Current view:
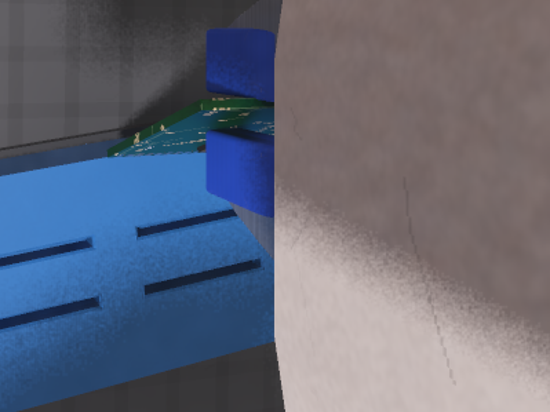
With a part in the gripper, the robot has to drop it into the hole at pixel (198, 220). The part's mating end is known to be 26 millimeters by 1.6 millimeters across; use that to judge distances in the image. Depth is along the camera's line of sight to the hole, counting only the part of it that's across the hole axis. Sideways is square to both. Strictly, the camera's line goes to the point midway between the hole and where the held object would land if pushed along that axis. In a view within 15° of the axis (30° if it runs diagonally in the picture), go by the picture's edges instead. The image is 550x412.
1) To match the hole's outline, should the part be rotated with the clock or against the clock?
against
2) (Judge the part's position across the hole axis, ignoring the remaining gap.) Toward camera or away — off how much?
13.6 mm toward the camera.
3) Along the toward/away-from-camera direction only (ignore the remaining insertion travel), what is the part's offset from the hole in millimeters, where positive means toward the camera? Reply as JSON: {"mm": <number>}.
{"mm": 13.6}
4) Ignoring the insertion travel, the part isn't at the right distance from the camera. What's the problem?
It's too close to the camera.
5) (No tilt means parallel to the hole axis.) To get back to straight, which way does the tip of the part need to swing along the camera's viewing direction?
Toward the camera
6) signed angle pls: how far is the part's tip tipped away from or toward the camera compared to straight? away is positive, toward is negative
+8°
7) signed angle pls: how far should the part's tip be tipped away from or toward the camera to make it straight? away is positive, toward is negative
-8°
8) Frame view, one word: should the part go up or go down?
down
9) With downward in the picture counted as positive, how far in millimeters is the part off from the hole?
-9.6 mm
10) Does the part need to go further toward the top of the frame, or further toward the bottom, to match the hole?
Further toward the bottom
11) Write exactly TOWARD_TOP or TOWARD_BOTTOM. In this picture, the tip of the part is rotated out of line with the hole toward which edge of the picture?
TOWARD_BOTTOM
